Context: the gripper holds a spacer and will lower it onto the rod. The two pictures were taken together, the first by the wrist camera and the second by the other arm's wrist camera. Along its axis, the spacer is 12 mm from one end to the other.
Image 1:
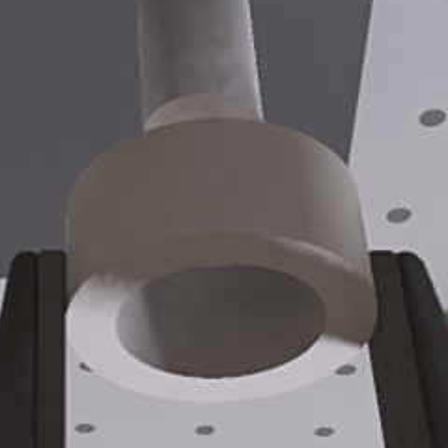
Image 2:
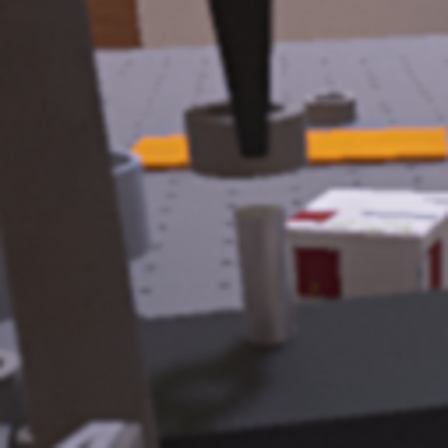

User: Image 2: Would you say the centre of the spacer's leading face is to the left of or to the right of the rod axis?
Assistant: Left
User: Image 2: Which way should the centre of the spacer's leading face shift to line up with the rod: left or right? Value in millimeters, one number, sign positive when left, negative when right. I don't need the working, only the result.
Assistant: -1.1
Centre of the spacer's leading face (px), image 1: [211, 210]
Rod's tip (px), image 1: [203, 133]
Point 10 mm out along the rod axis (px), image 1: [210, 218]
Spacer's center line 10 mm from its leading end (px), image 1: [219, 305]
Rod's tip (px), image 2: [259, 210]
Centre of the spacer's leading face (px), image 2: [249, 165]
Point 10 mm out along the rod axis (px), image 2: [255, 165]
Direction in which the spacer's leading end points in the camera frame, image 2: [0.03, 0.91, 0.42]
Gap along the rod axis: 9.9 mm
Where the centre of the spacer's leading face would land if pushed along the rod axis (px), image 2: [254, 210]
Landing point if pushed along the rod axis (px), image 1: [204, 125]
